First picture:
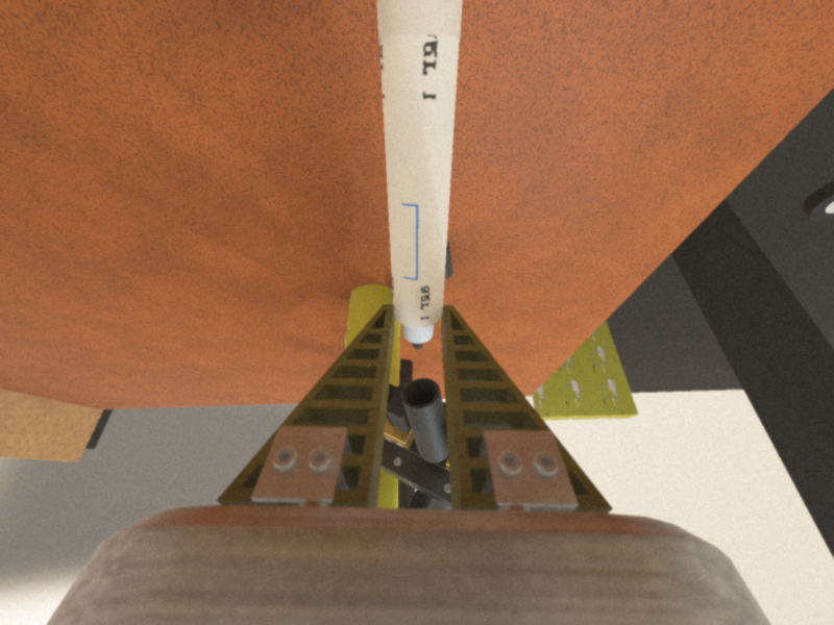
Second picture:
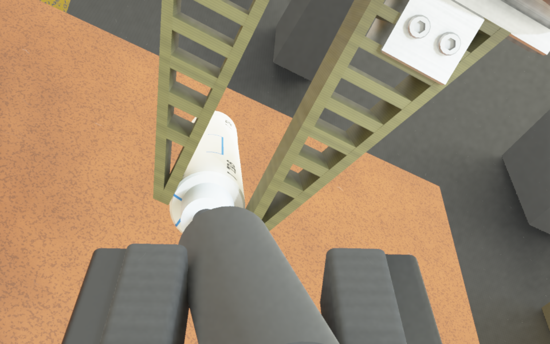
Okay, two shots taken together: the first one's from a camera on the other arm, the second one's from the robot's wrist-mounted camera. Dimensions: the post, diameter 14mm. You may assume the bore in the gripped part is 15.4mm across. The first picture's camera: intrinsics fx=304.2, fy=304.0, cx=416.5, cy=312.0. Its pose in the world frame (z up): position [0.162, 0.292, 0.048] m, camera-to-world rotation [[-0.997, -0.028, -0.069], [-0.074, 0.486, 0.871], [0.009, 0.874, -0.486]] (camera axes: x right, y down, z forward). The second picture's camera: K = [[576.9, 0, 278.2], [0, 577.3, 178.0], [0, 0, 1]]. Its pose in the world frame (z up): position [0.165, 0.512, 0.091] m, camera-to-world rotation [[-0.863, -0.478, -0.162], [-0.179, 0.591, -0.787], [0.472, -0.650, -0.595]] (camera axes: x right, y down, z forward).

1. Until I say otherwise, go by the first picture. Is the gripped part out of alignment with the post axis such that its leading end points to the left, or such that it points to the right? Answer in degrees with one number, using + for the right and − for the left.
-11
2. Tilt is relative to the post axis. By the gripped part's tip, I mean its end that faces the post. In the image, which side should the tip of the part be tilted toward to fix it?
Right
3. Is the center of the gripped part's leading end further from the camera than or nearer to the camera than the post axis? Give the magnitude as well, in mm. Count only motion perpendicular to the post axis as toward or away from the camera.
Nearer, 7 mm
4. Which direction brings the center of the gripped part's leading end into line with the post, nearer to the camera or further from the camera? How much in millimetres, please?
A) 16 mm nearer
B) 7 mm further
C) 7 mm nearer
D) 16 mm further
B
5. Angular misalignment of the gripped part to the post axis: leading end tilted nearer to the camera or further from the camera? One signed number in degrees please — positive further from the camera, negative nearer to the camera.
2
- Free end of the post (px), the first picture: (417,345)
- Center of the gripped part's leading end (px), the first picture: (420,392)
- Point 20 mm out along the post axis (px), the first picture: (417,377)
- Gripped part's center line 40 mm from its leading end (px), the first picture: (433,442)
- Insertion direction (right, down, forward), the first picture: [0.00, -0.82, -0.58]
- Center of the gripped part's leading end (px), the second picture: (224,249)
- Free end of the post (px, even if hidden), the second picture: (205,232)
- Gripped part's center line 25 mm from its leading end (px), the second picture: (255,321)
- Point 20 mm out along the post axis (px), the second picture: (203,269)
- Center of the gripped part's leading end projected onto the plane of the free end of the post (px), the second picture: (224,210)
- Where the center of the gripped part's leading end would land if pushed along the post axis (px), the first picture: (421,356)
